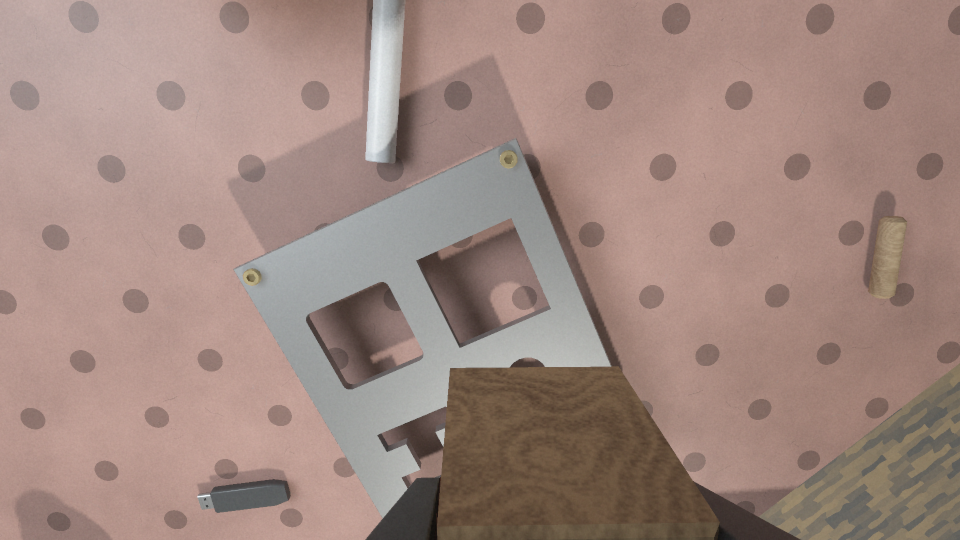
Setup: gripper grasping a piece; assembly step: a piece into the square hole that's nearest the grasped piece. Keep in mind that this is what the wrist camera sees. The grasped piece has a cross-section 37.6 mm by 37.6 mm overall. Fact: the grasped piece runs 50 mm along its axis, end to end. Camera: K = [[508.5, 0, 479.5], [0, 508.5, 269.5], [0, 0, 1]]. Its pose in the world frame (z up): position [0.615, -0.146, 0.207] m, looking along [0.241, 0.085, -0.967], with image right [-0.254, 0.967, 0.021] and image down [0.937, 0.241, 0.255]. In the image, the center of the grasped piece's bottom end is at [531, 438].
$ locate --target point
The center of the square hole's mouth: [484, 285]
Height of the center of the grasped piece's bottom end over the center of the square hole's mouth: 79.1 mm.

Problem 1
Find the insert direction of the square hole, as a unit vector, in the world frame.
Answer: [0.00, 0.00, -1.00]
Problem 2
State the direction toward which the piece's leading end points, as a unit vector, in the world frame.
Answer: [0.00, 0.00, -1.00]
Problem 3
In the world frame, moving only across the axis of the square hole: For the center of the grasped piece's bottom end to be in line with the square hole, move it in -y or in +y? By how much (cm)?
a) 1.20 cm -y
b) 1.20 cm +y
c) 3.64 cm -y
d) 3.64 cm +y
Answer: a
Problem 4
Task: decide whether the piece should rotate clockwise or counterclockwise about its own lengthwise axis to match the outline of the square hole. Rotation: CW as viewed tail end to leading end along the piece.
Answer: counterclockwise
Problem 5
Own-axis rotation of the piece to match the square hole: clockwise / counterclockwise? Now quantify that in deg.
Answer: counterclockwise, 24°
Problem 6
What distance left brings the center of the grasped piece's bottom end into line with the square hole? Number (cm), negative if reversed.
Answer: 0.63
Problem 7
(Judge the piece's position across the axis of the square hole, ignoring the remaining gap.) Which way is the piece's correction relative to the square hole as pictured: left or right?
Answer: Left
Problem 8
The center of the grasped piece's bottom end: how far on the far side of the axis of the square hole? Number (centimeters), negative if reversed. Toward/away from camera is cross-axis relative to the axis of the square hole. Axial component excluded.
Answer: 1.54
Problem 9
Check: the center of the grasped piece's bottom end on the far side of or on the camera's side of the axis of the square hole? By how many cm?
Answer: far side, 1.54 cm
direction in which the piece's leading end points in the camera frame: [-0.02, -0.25, 0.97]
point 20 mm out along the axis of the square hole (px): [486, 301]
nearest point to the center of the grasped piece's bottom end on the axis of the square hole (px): [495, 384]
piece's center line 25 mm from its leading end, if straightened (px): [547, 515]
